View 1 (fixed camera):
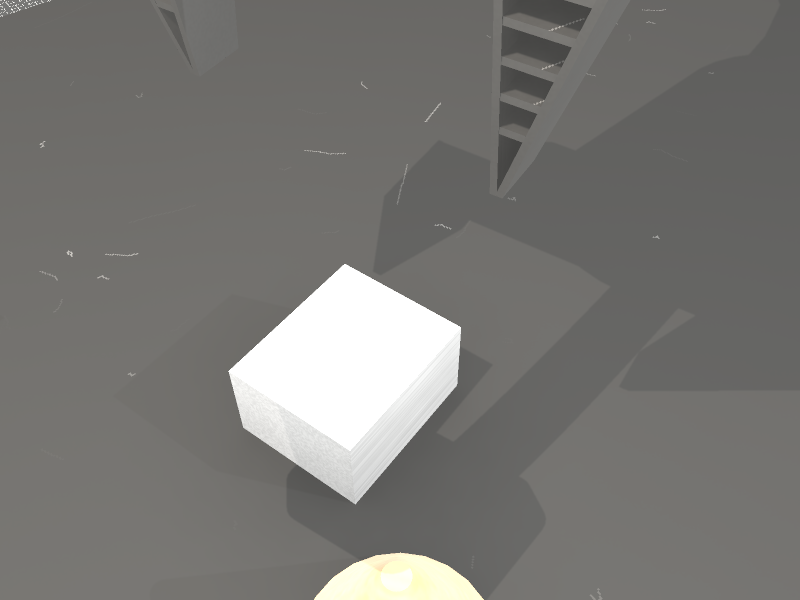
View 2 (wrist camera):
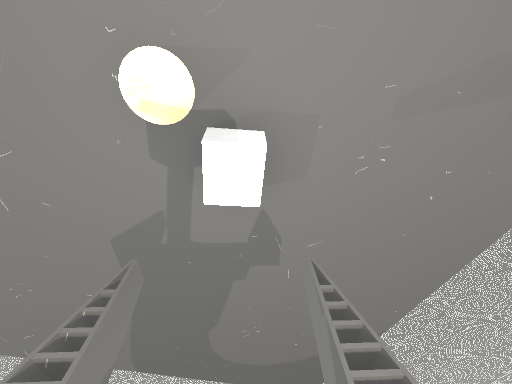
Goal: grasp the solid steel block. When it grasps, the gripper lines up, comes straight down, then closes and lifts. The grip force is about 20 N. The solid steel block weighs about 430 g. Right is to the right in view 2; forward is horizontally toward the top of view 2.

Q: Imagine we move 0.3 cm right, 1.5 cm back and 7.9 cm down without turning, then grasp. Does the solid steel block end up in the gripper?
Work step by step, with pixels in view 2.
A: Open fingertips: (187, 198) and (284, 198)
Their height above the table: 2.1 cm
Way in: clear.
The fingers overlap it by 0.6 cm from their tips.
Width at the pads: 4.1 cm
Once gripped, the pads press on it head-on.
Weight: about 430 g
Center of mass: (234, 167), 2.1 cm horizontally from the middle of where it's gripped
The pads can hold that.
Answer: Yes.
